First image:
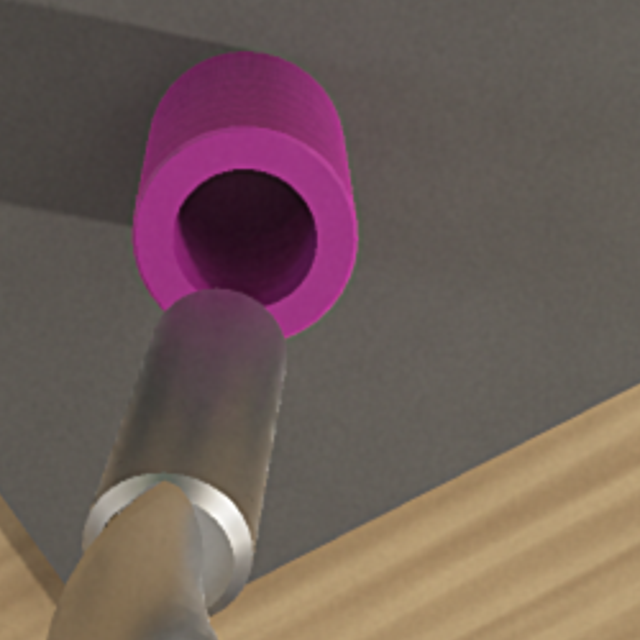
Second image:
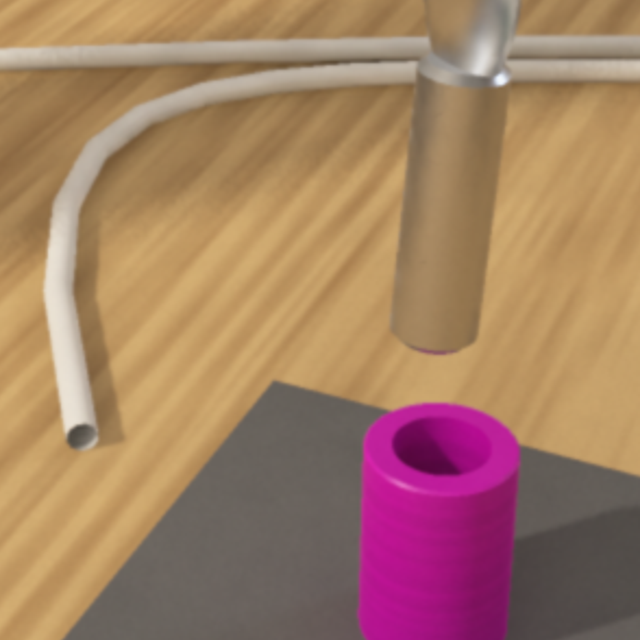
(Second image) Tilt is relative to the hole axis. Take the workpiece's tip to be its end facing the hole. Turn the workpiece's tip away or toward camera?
away
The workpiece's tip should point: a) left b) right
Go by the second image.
b
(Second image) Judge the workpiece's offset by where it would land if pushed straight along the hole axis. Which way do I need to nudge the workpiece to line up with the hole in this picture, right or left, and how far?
Right, 2.1 mm
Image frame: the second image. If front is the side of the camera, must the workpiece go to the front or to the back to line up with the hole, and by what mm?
To the front, 5.8 mm.
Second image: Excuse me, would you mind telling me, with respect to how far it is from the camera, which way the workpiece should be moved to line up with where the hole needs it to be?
Nearer the camera
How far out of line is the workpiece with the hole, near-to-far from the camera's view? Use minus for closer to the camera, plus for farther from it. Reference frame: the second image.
+5.8 mm
